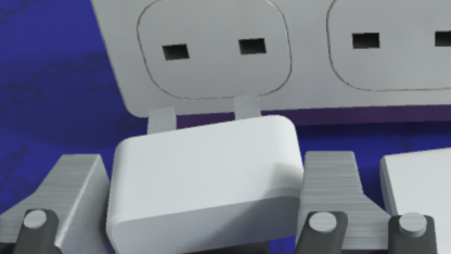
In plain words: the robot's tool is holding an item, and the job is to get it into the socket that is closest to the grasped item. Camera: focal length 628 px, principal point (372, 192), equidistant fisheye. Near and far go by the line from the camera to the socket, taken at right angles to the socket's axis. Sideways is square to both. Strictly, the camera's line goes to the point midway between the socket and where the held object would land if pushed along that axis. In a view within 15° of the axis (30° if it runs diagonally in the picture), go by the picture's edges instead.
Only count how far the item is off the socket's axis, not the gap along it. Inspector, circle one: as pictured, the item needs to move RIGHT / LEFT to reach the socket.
Left
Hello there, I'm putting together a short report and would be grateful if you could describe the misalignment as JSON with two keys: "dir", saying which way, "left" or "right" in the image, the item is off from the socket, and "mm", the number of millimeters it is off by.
{"dir": "right", "mm": 2.9}
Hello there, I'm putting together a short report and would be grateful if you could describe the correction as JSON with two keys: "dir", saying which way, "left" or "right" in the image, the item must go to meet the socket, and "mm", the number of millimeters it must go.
{"dir": "left", "mm": 2.9}
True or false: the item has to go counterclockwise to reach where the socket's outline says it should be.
True.
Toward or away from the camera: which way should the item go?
Toward the camera
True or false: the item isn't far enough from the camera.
False
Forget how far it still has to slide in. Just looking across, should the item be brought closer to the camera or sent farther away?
closer
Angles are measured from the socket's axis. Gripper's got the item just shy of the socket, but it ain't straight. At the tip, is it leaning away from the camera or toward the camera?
Away
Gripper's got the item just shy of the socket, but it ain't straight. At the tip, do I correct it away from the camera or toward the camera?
Toward
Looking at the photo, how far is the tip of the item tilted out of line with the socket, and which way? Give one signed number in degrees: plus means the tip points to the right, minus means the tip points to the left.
-11.2°
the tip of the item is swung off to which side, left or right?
left
